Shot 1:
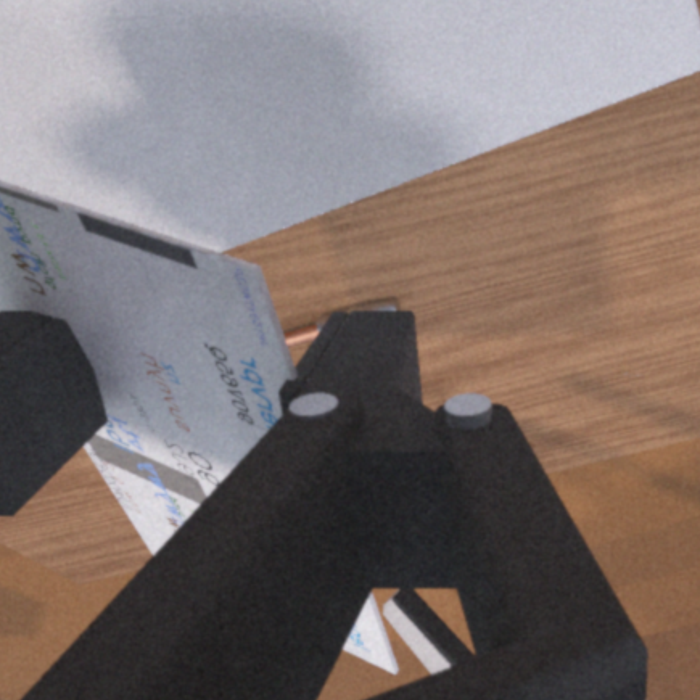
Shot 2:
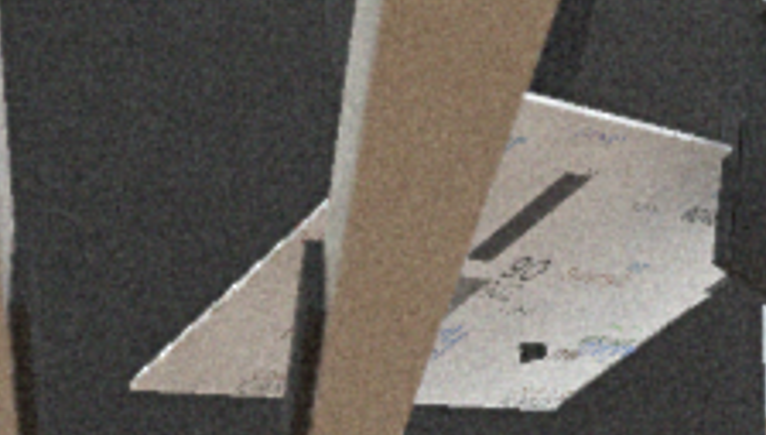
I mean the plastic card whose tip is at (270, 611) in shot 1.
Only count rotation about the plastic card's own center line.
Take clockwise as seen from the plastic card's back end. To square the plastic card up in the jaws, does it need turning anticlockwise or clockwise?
Anticlockwise
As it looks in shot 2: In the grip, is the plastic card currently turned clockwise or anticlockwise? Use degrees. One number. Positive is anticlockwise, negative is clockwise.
+26
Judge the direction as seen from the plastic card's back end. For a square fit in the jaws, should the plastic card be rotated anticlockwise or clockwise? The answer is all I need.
Anticlockwise
